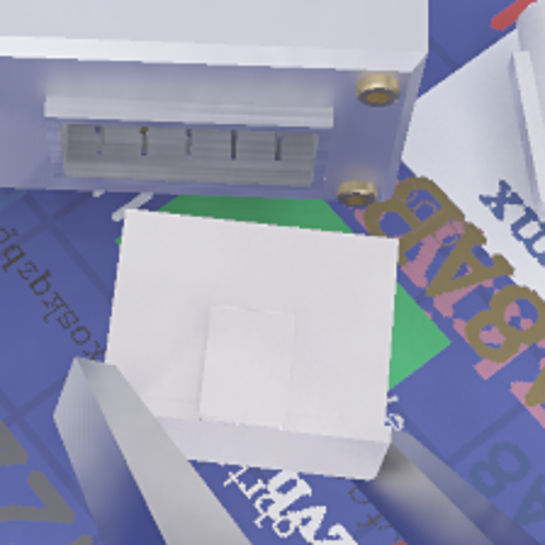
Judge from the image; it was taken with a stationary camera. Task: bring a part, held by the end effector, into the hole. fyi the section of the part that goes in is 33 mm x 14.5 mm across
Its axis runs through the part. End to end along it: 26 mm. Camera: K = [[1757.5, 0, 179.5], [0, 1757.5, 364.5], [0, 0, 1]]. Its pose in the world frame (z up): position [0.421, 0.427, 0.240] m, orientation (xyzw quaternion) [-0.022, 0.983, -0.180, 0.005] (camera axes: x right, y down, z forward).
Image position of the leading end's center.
(258, 247)
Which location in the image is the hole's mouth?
(188, 155)
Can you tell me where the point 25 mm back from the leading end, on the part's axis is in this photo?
(238, 437)
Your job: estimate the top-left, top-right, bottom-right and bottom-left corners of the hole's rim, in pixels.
(57, 123), (319, 133), (311, 186), (65, 176)
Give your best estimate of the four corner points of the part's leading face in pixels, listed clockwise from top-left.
(126, 207), (399, 238), (383, 285), (126, 256)
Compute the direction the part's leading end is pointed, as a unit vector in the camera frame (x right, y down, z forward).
[0.11, -0.93, 0.35]
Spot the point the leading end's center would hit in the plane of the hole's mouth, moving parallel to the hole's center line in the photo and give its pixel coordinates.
(262, 126)
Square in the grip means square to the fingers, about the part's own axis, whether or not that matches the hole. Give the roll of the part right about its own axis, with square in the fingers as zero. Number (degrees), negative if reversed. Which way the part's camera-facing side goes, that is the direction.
-27.0
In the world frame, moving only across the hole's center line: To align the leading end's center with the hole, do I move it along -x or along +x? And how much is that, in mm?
+x, 9.4 mm
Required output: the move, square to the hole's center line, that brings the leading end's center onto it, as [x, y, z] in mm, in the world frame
[9.4, 0.0, -8.9]
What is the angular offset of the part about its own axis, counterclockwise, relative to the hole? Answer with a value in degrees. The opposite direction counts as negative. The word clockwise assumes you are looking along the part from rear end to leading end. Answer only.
-1.4
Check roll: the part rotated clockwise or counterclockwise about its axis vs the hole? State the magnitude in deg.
clockwise, 1.4°
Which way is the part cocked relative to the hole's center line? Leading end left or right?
right
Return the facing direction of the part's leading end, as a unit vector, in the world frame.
[-0.07, -1.00, 0.00]
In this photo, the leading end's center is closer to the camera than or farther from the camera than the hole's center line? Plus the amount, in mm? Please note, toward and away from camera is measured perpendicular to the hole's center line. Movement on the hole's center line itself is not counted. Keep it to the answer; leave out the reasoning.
closer, 8.8 mm
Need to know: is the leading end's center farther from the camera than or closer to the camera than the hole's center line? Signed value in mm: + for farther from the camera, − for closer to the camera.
-8.8
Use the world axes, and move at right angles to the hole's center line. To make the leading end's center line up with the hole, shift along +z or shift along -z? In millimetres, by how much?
-z, 8.9 mm
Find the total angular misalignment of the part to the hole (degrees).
3.9°
